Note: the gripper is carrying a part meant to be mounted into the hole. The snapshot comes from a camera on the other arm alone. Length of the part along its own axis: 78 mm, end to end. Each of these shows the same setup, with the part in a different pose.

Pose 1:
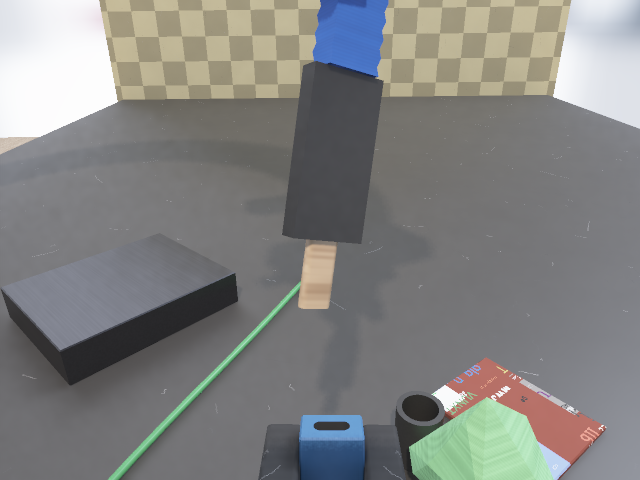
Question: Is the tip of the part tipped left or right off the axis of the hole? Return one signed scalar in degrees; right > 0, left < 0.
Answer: -8
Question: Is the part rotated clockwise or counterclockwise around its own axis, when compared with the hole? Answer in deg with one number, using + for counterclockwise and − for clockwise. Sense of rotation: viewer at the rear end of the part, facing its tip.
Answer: 30
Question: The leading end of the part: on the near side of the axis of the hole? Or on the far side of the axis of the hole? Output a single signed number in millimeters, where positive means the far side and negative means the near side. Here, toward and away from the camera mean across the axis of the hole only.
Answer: 2

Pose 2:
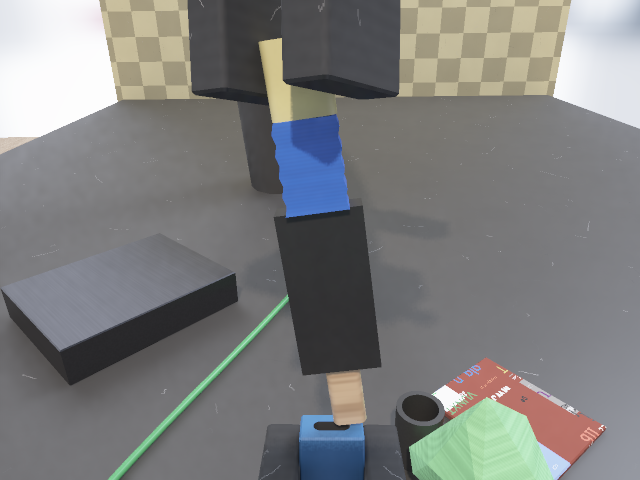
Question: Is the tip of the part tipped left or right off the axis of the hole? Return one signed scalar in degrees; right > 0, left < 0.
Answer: 7
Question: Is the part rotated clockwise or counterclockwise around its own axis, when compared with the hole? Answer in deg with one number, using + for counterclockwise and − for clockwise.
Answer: -1
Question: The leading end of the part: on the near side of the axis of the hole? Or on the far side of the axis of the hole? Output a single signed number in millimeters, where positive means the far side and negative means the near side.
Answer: 0

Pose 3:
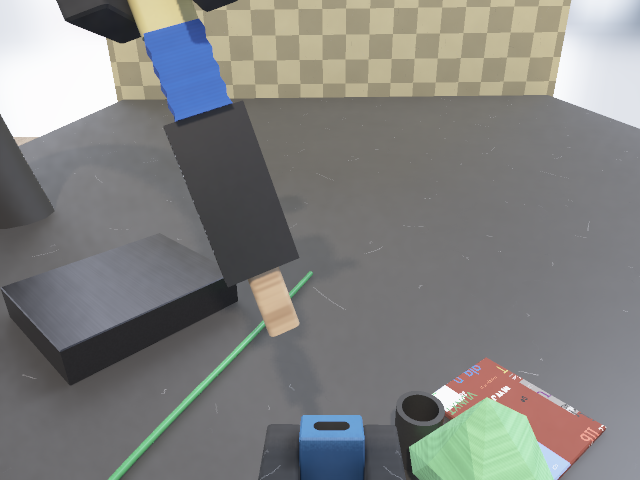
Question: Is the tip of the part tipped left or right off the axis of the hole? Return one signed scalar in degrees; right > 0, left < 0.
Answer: 18
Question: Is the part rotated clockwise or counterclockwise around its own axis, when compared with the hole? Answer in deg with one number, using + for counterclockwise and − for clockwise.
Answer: 18
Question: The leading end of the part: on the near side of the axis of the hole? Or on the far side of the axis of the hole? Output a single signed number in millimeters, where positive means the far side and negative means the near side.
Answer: 6

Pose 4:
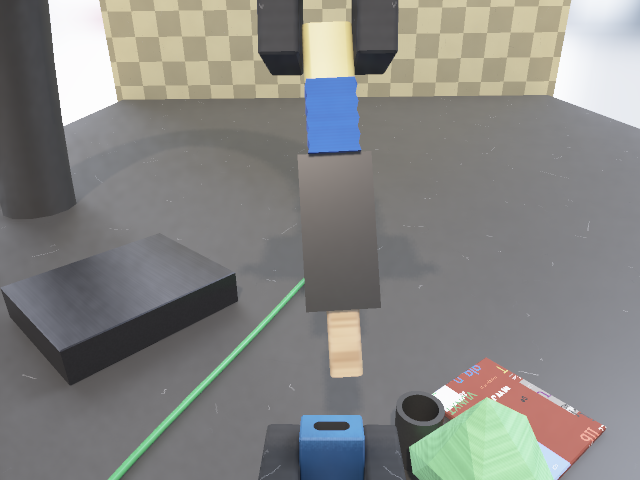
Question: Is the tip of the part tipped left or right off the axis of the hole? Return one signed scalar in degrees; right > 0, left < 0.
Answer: 3
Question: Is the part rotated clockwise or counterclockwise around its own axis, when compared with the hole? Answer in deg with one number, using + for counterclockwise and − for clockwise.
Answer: 3
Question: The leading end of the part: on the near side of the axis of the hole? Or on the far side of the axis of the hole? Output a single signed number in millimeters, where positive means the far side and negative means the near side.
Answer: 3

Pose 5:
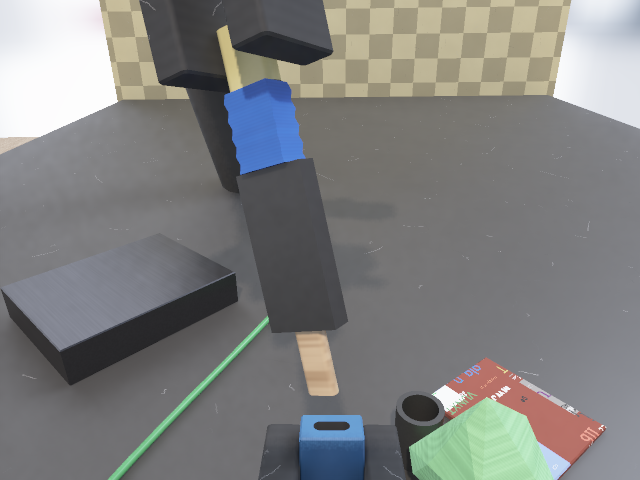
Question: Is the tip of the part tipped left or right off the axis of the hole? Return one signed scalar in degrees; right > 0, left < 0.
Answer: 12
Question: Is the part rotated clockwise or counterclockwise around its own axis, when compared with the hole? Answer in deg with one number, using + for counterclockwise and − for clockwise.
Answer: -30
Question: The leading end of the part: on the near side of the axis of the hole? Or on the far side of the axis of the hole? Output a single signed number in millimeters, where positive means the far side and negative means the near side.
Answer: -1

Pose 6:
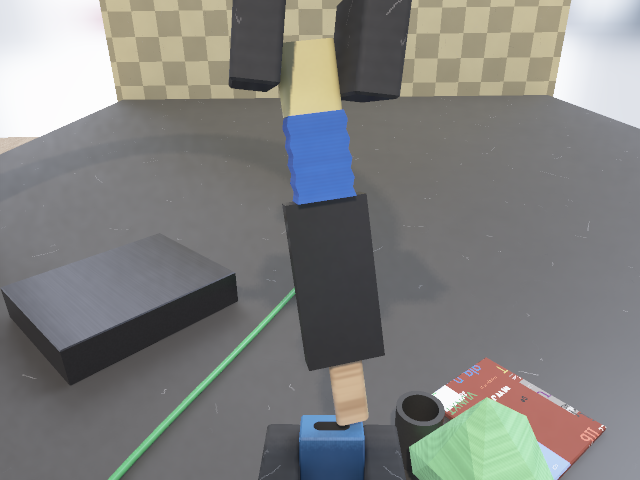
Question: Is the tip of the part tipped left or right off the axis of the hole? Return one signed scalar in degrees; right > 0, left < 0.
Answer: 7
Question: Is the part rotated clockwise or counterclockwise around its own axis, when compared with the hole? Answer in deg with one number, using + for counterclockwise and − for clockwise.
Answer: 12
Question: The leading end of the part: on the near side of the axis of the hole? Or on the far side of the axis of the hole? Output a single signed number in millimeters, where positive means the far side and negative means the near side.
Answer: 0

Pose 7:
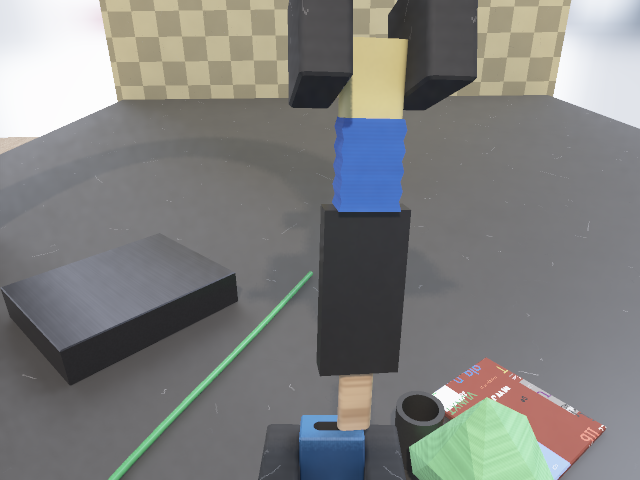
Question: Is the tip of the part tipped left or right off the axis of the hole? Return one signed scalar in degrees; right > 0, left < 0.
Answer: -2
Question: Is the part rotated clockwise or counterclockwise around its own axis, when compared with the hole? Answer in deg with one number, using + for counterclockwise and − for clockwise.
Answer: 8
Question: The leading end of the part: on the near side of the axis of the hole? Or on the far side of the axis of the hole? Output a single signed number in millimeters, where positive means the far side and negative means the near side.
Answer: -1

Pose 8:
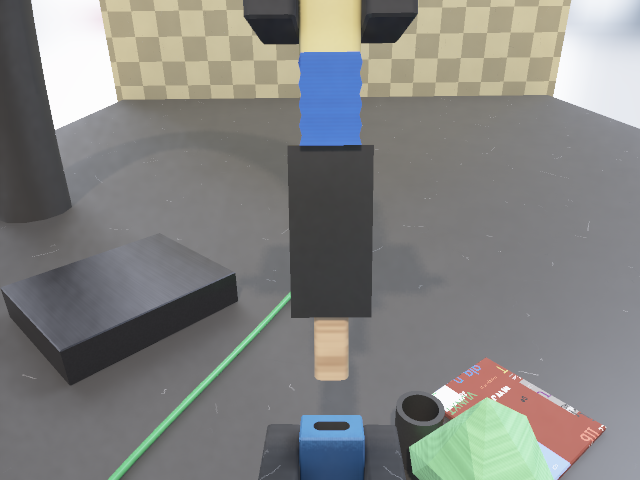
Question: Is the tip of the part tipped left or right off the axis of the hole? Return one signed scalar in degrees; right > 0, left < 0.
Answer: 0
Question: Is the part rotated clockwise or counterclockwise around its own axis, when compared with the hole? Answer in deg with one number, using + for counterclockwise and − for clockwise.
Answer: 0
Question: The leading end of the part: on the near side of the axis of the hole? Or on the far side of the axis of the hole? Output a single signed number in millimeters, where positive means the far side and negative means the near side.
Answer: 0
